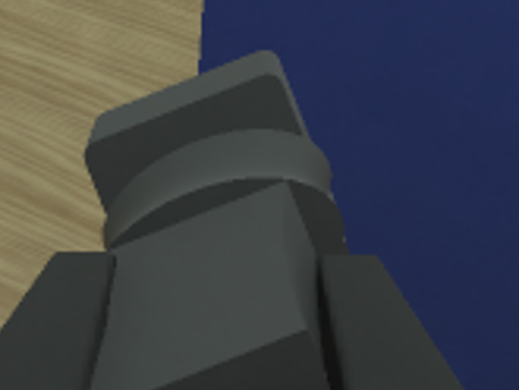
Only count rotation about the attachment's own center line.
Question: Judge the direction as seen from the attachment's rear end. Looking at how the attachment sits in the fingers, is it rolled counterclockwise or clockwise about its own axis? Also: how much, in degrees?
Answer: Counterclockwise, 22.5 degrees

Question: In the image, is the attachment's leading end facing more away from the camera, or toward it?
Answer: Away
